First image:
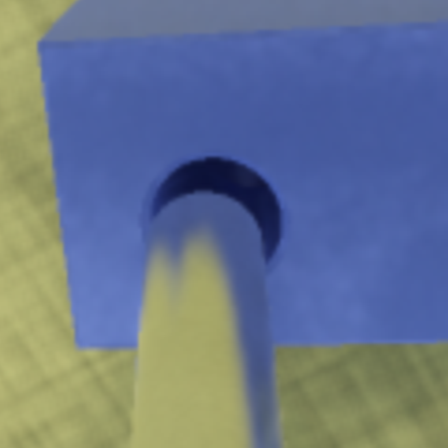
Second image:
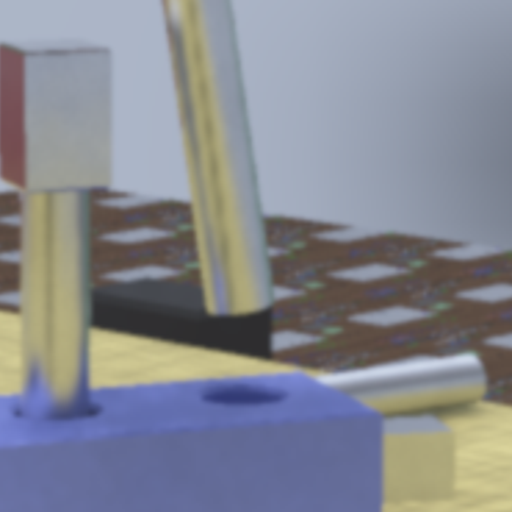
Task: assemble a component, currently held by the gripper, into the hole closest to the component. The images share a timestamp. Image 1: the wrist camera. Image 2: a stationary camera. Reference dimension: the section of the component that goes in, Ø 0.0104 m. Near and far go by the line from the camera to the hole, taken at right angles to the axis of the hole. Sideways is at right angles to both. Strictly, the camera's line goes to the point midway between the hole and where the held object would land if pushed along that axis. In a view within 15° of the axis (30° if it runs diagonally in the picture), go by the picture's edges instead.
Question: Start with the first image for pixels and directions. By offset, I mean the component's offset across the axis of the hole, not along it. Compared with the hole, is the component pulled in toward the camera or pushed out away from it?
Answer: Pulled in
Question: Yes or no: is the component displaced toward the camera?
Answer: Yes
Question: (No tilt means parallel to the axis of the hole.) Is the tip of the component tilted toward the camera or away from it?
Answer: away
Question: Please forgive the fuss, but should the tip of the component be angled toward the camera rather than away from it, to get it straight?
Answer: Yes
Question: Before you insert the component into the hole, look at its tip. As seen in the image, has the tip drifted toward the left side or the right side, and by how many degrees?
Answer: The left side, 7.9 degrees
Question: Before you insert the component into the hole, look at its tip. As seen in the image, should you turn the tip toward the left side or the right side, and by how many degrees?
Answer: The right side, 7.9 degrees
